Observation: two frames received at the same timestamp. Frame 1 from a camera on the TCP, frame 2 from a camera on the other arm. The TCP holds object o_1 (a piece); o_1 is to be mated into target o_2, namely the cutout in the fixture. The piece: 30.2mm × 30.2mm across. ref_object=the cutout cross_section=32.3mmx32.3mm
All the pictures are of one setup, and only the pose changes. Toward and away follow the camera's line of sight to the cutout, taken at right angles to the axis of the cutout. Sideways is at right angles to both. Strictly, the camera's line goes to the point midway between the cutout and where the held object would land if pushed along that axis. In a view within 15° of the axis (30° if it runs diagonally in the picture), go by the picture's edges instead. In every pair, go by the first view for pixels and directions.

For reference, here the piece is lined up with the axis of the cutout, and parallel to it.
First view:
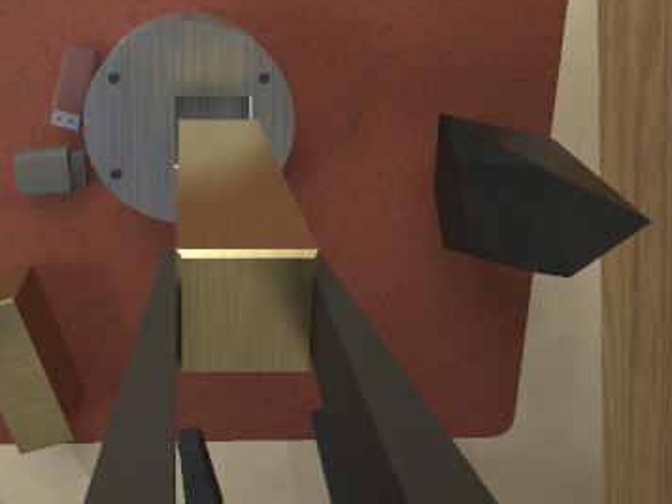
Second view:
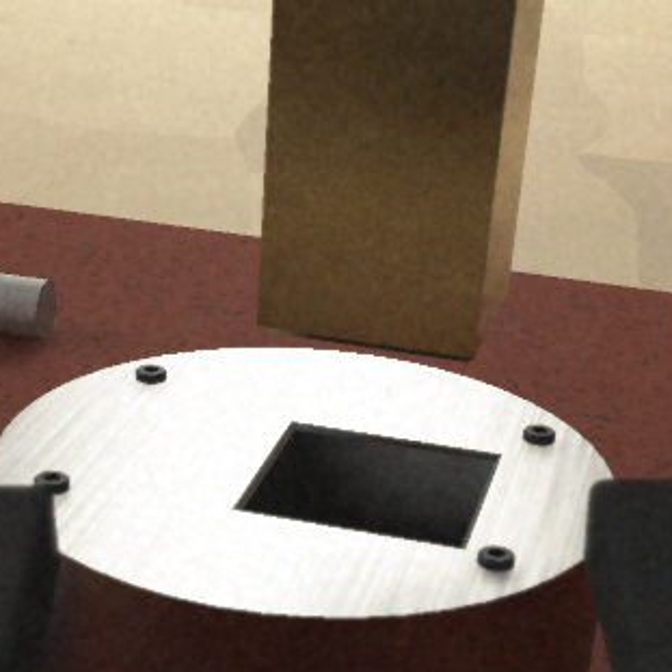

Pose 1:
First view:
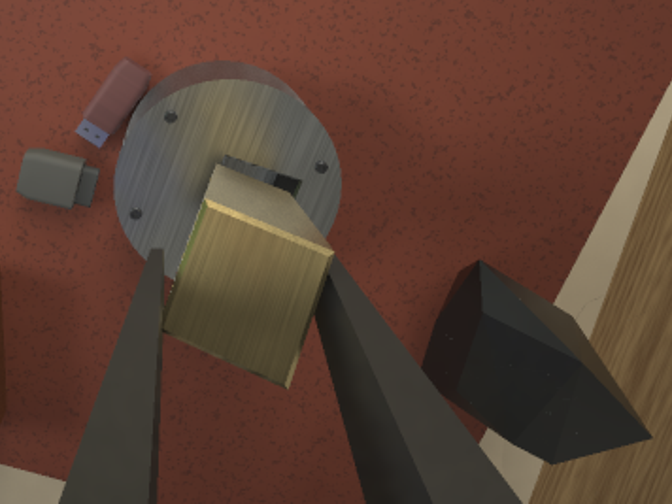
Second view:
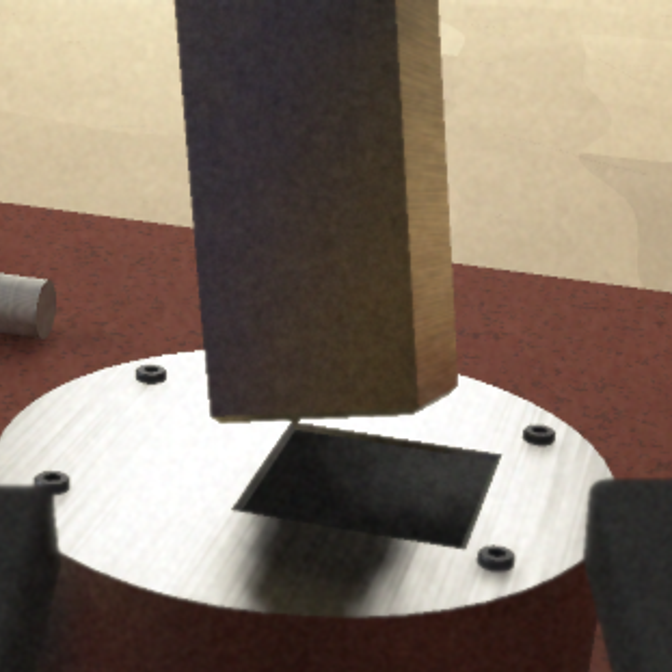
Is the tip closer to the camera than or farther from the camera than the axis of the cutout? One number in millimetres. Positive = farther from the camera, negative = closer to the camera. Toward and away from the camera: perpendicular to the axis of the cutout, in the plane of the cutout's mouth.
-2.9

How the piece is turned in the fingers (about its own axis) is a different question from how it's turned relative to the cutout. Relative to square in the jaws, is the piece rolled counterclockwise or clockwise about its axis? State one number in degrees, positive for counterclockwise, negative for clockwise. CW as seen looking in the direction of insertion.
-21

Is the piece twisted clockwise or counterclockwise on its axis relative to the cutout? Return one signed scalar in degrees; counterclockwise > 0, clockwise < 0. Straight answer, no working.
-1

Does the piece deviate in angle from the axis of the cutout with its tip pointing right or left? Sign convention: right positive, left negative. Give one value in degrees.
1

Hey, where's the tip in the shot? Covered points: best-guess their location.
[239, 213]

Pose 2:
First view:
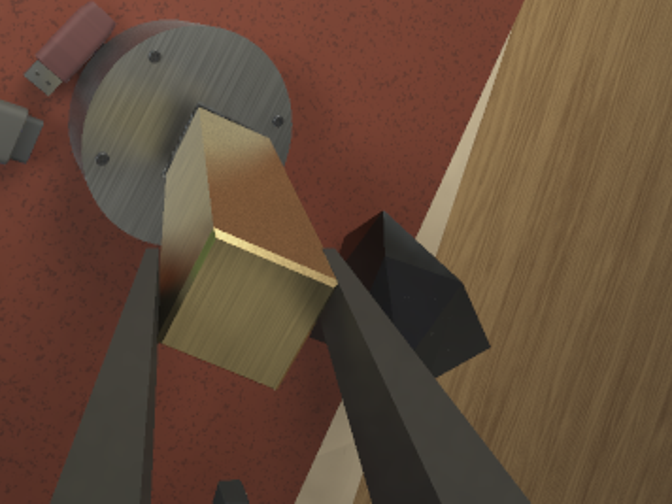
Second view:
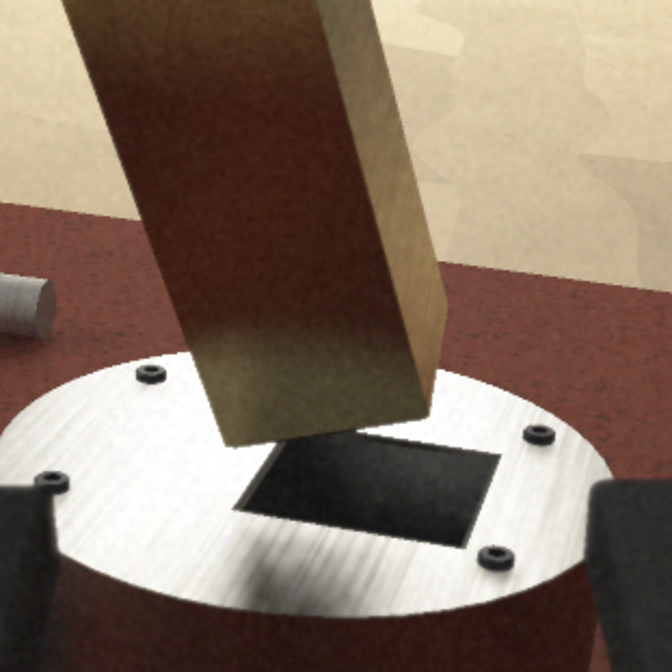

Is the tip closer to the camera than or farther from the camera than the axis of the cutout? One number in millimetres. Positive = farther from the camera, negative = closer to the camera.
-6.5

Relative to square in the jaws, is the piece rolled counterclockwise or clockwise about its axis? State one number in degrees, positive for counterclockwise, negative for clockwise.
-25

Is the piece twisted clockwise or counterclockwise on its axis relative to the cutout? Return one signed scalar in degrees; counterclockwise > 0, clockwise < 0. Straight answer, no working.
5

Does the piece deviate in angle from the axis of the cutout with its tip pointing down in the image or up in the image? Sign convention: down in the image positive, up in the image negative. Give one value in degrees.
-15

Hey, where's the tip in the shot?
[217, 155]

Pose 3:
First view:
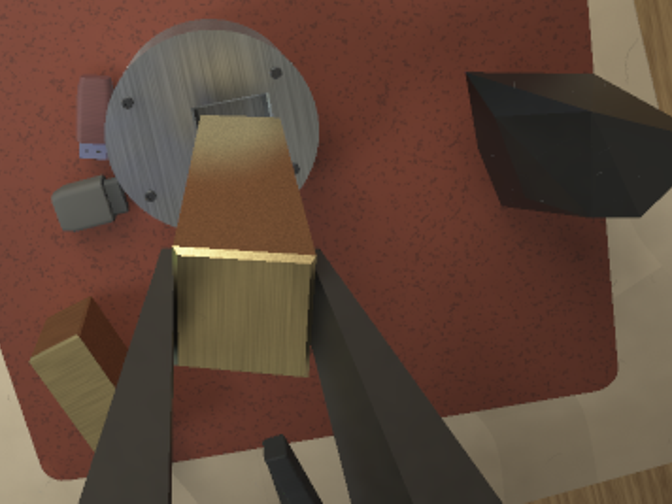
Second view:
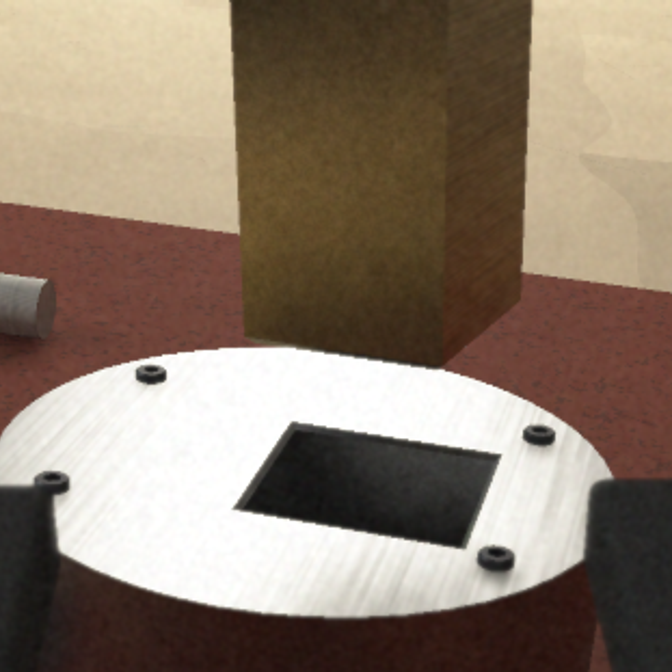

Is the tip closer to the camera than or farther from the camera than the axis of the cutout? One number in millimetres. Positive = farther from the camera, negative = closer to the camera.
-2.9

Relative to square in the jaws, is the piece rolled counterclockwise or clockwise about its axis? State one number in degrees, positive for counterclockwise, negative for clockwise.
0

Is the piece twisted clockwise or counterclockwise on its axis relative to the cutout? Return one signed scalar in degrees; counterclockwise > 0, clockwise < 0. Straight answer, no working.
-12

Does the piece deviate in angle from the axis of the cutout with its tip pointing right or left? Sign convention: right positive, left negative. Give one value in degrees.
5

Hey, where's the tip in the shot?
[239, 151]

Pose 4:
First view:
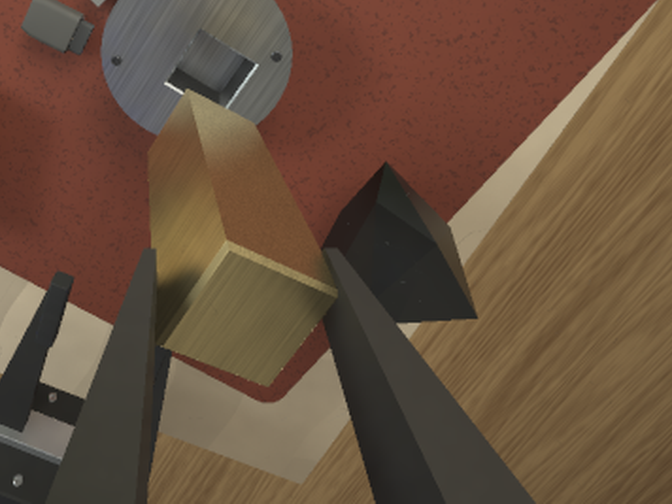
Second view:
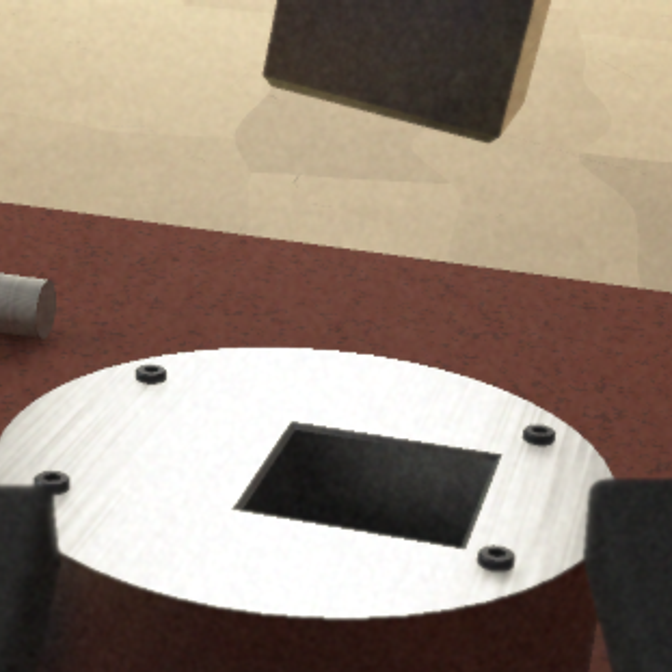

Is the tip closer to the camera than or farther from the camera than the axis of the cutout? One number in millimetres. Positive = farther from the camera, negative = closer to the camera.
5.1

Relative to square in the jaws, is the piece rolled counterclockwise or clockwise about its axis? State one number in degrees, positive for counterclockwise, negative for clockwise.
-30

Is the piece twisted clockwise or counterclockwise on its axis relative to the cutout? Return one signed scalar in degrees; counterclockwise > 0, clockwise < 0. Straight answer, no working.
1

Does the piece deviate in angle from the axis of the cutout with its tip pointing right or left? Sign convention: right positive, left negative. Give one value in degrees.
-9

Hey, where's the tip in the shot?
[200, 136]
